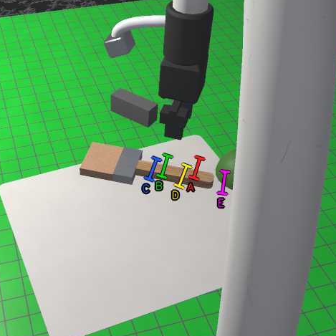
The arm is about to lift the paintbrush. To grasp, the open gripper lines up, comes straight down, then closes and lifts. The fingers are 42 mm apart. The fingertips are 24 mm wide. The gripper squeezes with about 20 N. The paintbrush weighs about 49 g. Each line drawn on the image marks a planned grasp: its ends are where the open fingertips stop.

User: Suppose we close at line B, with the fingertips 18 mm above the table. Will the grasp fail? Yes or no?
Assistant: Yes
